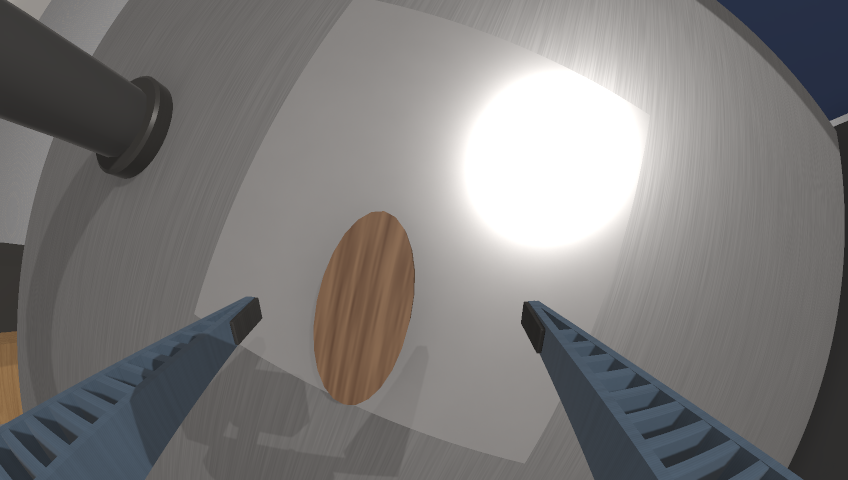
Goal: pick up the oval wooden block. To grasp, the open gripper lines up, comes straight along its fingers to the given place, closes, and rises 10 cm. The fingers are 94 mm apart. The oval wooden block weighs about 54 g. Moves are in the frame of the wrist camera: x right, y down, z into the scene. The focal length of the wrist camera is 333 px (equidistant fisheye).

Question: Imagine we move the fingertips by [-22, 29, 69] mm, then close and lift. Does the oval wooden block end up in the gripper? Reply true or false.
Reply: true

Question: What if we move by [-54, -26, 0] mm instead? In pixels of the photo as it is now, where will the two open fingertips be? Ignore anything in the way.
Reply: [157, 238] and [363, 238]

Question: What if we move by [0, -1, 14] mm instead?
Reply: [276, 298] and [511, 301]

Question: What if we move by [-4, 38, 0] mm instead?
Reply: [262, 398] and [505, 409]

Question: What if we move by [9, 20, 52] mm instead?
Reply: [324, 326] and [508, 327]

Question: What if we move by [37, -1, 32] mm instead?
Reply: [371, 294] and [577, 291]

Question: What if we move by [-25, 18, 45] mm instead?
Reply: [261, 322] and [443, 329]

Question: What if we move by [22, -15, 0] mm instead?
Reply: [314, 269] and [580, 268]

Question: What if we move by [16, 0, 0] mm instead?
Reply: [298, 310] and [562, 310]
